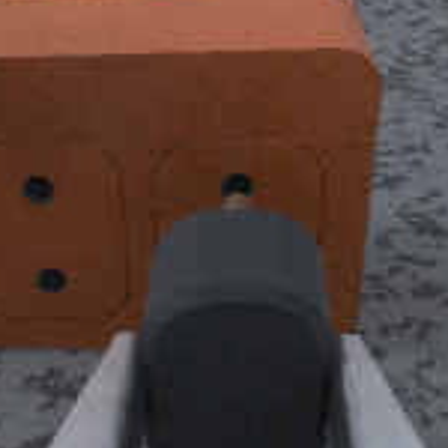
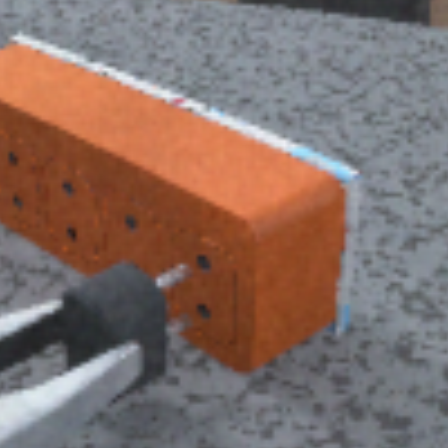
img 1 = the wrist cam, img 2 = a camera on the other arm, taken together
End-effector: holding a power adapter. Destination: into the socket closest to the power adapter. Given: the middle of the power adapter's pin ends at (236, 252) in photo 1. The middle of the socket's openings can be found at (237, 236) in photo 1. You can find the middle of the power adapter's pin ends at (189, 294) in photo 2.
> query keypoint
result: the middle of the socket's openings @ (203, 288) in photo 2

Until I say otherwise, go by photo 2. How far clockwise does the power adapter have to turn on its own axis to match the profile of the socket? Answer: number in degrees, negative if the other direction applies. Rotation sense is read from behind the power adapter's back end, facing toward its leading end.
0
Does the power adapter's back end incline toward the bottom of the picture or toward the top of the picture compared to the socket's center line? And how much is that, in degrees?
0°
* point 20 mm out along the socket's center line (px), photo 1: (236, 296)
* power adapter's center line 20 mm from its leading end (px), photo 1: (236, 316)
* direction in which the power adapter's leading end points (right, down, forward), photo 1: [0.09, -0.60, 0.79]
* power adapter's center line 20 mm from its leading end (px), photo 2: (141, 319)
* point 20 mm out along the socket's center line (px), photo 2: (157, 312)
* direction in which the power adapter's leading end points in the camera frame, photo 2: [0.78, -0.43, 0.45]
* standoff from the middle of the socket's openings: 6 mm
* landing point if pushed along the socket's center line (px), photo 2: (203, 287)
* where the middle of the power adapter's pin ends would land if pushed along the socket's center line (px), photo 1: (237, 234)
